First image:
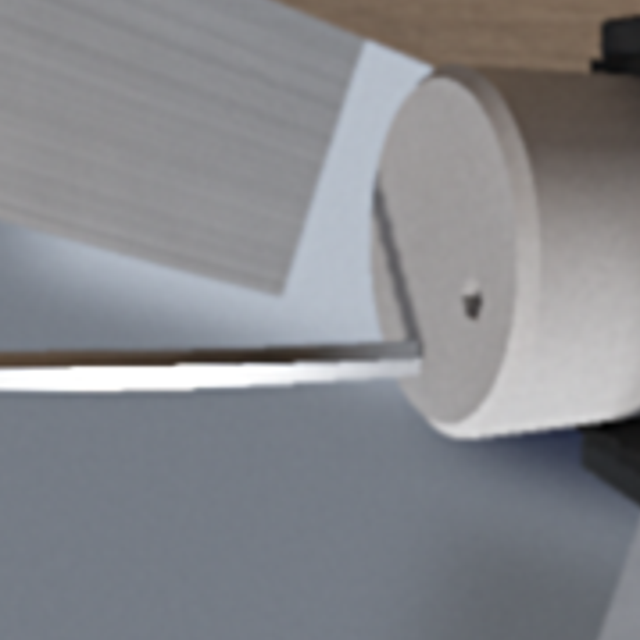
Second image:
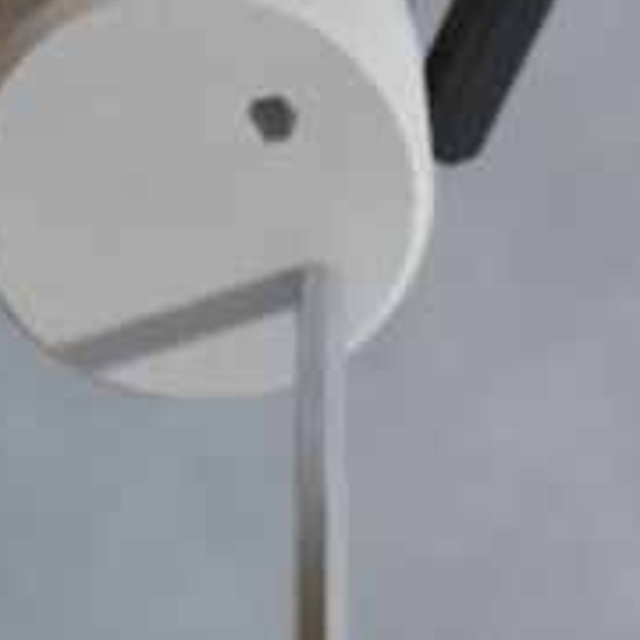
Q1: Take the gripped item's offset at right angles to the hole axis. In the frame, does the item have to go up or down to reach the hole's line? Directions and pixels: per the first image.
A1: It has to go up in the frame.
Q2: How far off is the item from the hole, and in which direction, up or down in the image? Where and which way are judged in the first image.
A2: 4.4 mm down
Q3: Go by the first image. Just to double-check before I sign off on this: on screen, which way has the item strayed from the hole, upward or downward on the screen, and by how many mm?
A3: Downward, 4.4 mm
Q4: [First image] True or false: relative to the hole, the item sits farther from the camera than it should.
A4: True
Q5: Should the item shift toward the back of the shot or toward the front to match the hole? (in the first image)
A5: Toward the front
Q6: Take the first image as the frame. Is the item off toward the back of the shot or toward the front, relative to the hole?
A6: Toward the back
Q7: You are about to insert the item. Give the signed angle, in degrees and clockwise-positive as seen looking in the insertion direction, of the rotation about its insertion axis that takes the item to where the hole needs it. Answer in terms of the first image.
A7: +7°
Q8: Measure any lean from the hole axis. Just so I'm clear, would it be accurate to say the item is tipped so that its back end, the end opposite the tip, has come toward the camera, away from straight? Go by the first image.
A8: No
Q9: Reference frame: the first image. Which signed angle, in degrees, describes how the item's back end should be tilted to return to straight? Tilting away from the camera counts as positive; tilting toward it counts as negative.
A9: -3°
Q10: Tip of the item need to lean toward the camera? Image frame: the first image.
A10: No
